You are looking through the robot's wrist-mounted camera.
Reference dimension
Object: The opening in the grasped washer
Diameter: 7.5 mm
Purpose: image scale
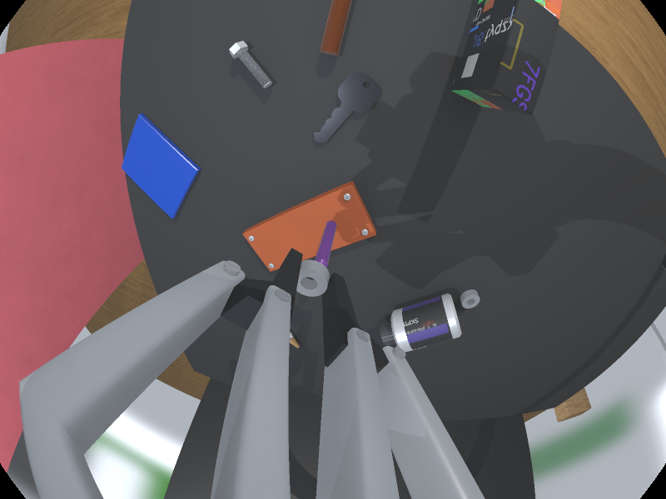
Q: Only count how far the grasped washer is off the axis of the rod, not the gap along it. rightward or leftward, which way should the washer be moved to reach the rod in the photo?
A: rightward
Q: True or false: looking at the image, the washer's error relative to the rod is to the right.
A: False
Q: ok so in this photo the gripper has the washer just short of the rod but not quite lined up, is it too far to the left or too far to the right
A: too far to the left
